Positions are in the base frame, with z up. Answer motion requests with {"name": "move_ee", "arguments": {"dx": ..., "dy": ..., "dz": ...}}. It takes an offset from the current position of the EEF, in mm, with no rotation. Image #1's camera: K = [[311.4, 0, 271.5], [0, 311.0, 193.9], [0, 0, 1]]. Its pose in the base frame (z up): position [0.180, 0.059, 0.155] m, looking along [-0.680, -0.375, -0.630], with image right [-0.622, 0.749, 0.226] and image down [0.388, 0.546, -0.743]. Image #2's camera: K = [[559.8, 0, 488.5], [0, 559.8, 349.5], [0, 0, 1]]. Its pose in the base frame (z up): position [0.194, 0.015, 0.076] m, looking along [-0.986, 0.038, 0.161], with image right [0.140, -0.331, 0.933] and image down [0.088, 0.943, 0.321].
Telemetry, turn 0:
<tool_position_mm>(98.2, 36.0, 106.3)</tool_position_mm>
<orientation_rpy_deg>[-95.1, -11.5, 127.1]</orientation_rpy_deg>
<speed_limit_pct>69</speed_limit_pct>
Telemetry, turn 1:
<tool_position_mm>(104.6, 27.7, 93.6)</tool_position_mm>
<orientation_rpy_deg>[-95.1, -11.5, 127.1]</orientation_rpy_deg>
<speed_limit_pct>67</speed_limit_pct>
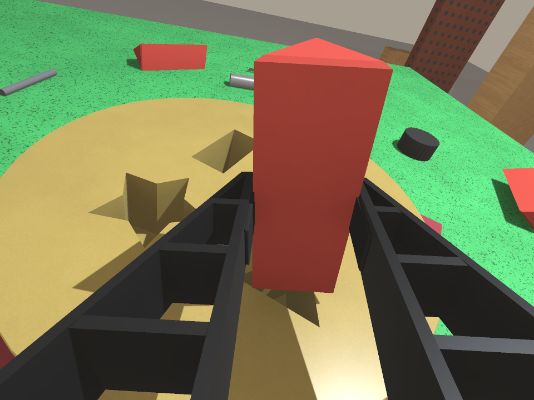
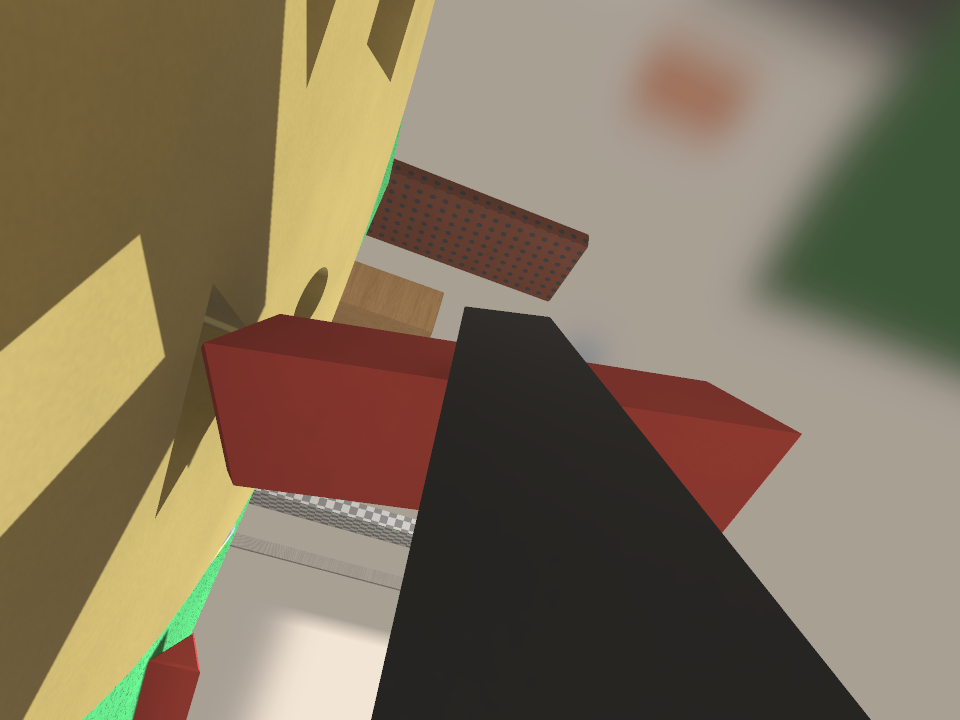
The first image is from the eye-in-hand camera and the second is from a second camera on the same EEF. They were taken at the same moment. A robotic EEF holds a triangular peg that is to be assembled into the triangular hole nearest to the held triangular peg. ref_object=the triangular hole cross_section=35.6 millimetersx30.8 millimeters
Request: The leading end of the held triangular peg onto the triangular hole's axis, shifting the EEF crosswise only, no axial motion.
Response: {"name": "move_ee", "arguments": {"dx": 2.7, "dy": 0.6, "dz": 0.0}}
